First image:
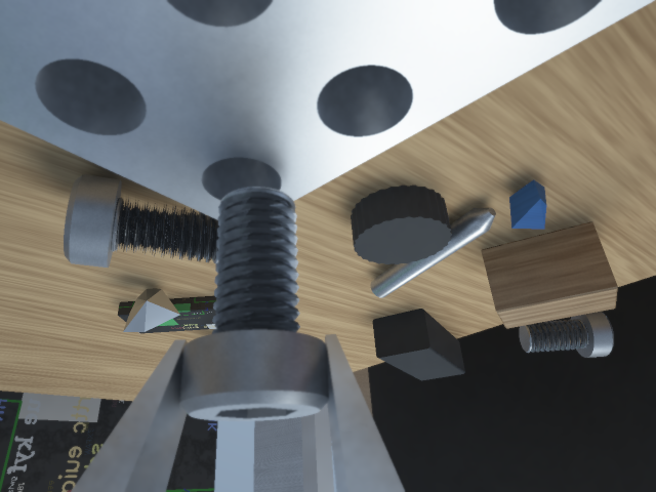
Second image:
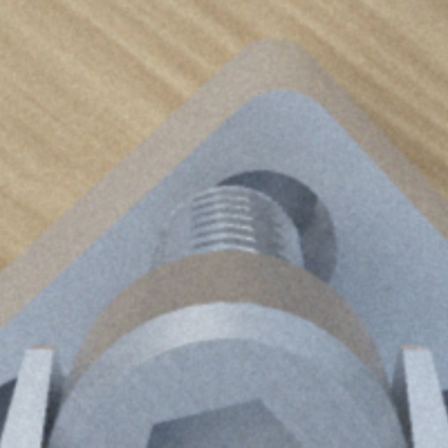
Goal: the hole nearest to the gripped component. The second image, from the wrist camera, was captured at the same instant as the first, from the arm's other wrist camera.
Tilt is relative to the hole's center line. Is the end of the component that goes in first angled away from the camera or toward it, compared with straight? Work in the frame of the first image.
toward
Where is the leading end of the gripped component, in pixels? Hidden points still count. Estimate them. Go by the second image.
[229, 260]
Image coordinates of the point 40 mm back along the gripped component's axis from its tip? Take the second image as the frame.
[227, 434]
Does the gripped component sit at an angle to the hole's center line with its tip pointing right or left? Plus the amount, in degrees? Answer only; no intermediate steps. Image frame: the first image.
0°
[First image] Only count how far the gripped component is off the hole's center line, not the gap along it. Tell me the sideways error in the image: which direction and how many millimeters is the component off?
Right, 4 mm
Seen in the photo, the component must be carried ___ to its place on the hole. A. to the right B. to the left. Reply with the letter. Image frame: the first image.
B
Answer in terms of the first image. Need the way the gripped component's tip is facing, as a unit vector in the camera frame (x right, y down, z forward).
[-0.05, -0.89, 0.45]
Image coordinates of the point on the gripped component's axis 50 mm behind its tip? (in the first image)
[255, 410]
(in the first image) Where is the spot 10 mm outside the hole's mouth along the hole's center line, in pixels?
[240, 215]
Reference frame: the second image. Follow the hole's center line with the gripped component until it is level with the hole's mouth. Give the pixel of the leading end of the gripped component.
[229, 239]
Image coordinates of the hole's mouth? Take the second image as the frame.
[260, 247]
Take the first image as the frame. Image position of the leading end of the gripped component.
[258, 205]
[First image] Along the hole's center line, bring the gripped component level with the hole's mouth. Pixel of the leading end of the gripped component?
[258, 185]
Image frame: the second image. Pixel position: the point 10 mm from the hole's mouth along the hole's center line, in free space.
[262, 281]
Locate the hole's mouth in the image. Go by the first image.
[242, 182]
